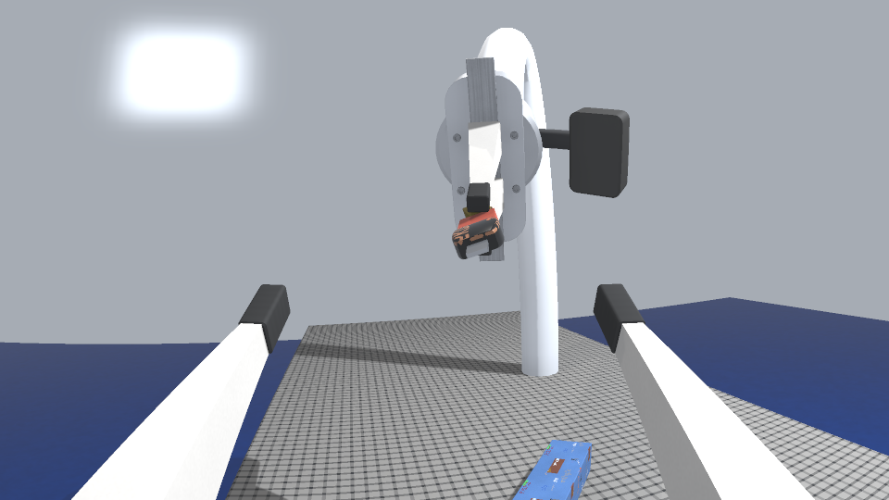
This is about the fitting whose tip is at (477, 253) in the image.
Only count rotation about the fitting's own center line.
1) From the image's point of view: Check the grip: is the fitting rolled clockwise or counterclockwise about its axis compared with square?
Counterclockwise
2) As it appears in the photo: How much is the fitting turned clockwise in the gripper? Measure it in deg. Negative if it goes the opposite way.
-17
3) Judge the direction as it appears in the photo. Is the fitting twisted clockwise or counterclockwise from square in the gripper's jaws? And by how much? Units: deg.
Counterclockwise, 17°
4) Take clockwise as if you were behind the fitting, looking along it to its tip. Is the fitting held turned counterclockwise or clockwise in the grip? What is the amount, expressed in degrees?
Clockwise, 17°
